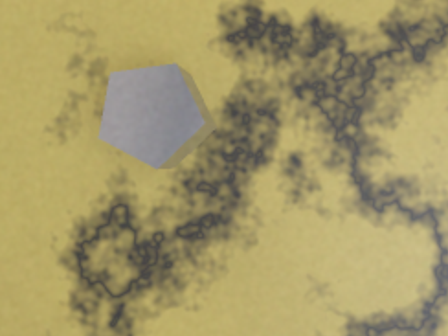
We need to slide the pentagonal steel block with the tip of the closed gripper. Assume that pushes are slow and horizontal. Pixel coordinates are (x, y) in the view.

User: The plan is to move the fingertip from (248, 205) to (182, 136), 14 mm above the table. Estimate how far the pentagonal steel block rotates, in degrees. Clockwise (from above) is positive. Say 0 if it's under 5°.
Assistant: 0
